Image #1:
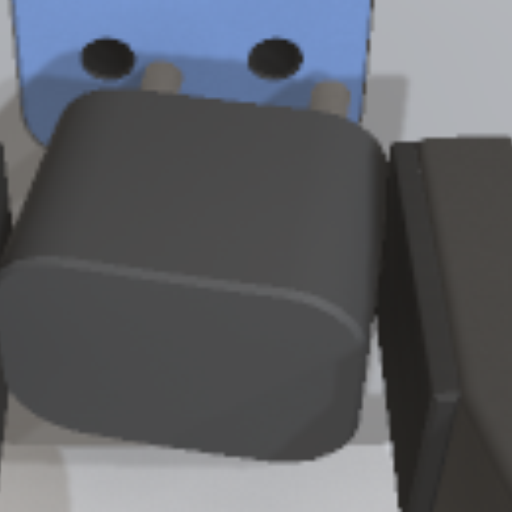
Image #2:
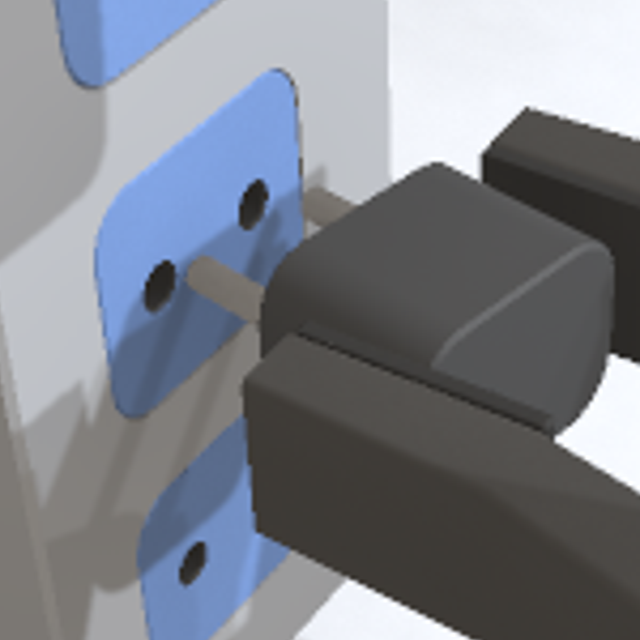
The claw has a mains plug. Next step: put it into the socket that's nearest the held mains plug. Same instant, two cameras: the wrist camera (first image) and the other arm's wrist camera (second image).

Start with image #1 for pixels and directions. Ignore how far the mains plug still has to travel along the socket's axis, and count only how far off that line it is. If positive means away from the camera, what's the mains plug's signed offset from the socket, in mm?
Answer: +2 mm
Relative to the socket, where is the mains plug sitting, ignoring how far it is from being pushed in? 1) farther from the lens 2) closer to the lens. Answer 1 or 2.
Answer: 1
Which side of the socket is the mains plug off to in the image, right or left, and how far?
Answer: Right, 6 mm
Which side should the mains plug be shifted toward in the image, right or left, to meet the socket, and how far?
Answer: Left, 6 mm
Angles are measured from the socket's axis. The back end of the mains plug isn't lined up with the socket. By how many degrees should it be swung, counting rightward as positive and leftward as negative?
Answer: +10.6°
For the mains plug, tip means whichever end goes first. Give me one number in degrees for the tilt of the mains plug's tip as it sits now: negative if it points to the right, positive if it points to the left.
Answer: -10.6°
